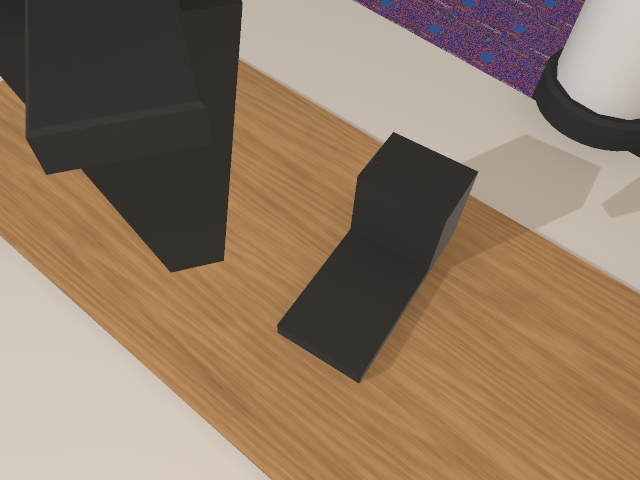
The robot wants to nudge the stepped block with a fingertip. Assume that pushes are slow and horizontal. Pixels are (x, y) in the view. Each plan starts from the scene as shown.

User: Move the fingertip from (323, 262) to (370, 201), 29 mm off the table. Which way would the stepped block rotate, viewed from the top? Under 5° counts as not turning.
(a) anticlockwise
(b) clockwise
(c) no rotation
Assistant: b

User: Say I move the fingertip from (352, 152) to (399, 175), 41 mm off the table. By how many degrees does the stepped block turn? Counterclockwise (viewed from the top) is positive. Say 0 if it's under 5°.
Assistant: -21

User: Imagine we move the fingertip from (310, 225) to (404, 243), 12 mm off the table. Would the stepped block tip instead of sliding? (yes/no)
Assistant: no
